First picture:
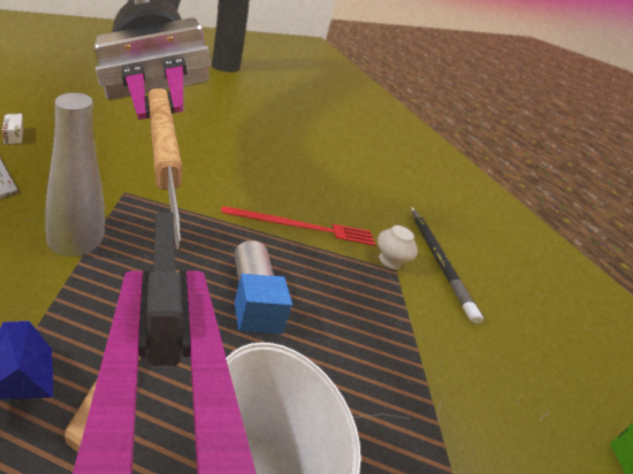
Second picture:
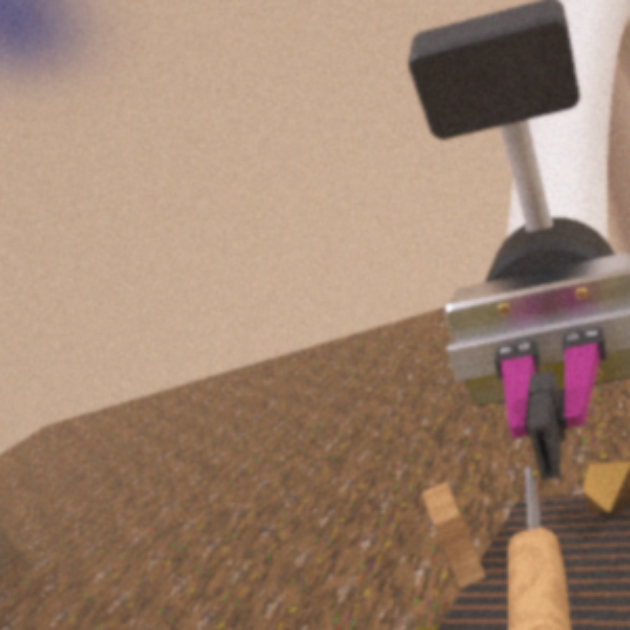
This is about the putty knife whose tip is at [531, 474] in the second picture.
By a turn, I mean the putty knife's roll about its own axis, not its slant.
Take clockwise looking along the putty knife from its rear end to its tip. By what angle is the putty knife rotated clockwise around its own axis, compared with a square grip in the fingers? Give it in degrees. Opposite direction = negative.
-10
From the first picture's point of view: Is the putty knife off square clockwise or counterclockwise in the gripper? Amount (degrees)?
clockwise, 10 deg
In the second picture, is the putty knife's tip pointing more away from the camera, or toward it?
away
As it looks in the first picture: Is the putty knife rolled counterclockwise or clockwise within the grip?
clockwise
